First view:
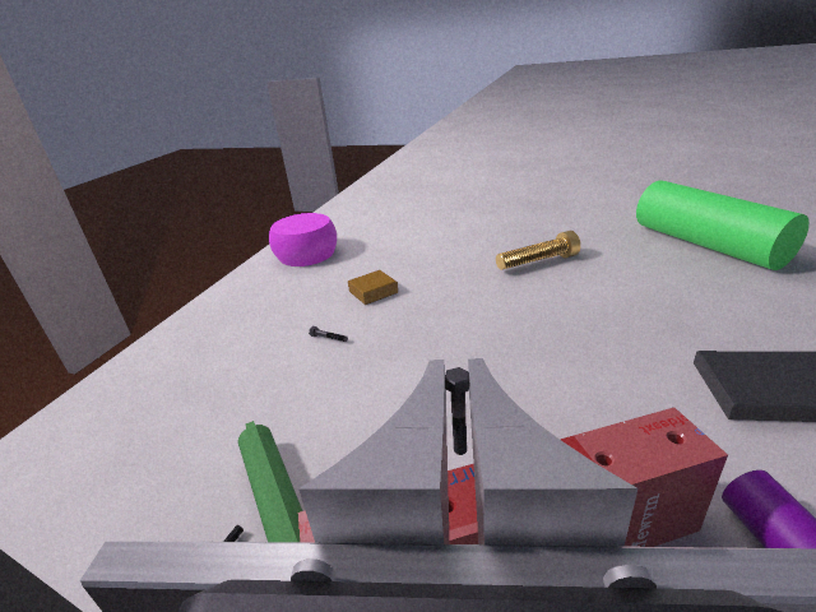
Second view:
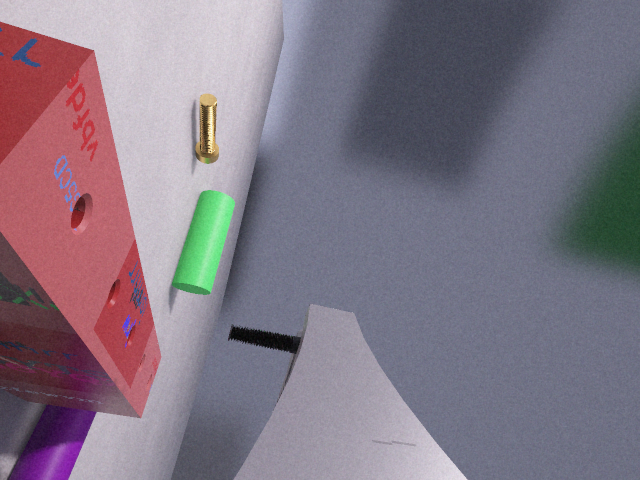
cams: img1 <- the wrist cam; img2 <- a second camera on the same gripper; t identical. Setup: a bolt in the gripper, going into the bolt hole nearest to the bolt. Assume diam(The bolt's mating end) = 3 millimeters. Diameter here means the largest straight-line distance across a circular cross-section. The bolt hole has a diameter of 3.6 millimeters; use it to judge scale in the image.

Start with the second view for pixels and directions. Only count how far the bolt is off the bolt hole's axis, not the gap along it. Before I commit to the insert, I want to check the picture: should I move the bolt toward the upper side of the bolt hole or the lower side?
Move it toward the upper side in the picture.

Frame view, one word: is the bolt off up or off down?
down

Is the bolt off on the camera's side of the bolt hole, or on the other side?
the other side
